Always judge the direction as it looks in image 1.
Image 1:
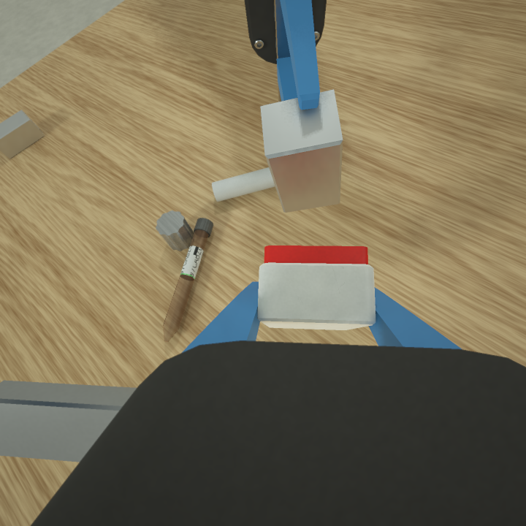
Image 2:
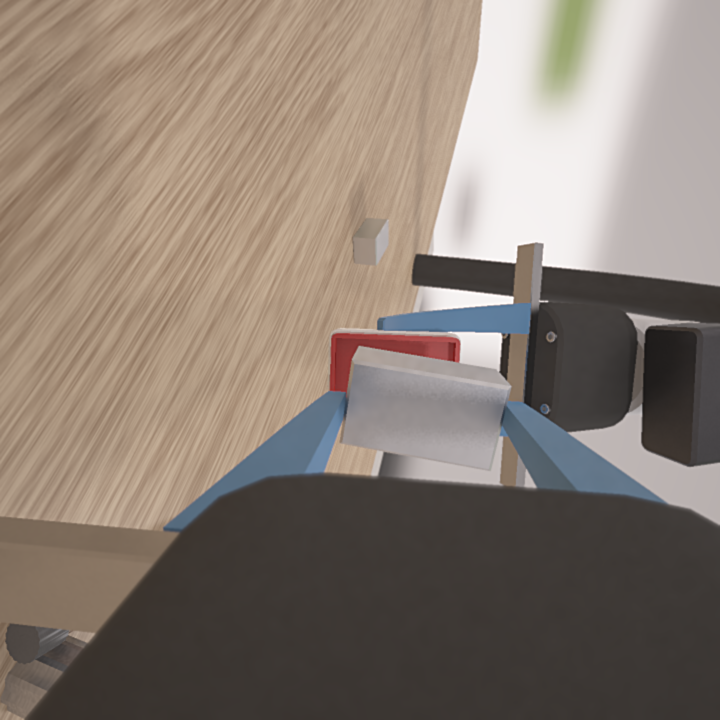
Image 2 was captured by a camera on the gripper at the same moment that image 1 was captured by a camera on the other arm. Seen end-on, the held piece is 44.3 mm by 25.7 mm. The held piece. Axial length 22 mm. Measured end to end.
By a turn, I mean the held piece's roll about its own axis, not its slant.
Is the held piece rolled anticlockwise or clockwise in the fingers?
anticlockwise
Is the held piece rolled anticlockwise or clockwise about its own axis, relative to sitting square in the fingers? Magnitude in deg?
anticlockwise, 7 degrees
